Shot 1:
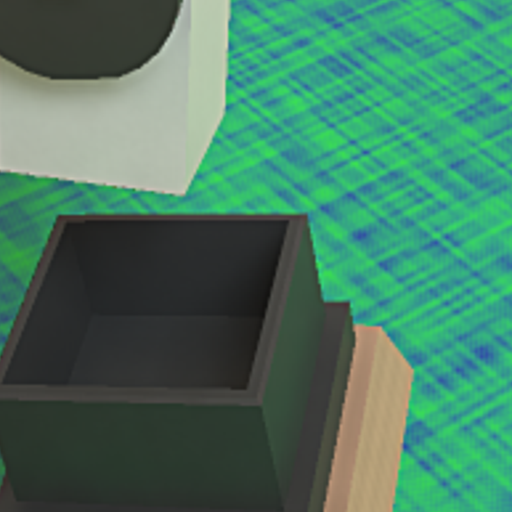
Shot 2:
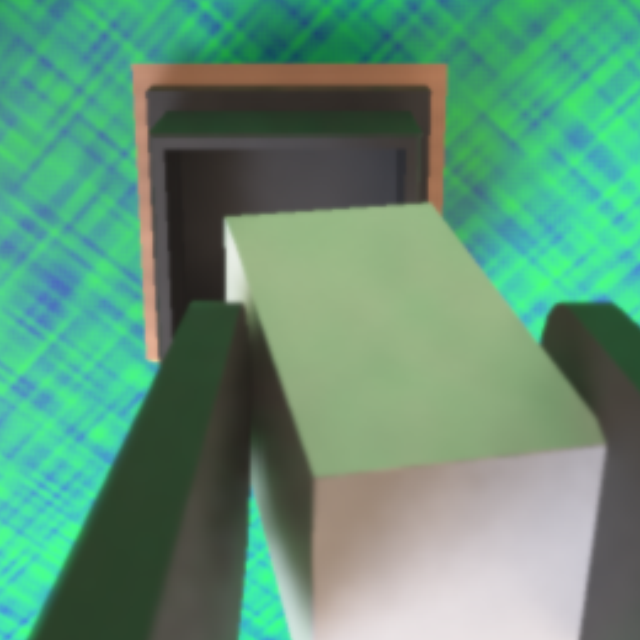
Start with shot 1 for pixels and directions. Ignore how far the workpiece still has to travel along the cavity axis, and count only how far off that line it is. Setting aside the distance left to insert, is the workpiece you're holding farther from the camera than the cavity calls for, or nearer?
Farther

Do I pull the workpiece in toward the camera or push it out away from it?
Pull it in toward the camera, 3.9 mm.

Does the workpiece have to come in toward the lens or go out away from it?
in

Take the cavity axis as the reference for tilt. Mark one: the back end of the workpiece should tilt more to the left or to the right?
left

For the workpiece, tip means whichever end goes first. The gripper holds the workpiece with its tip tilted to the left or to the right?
The tip is tilted to the left.

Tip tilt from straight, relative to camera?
7.6° toward the camera.
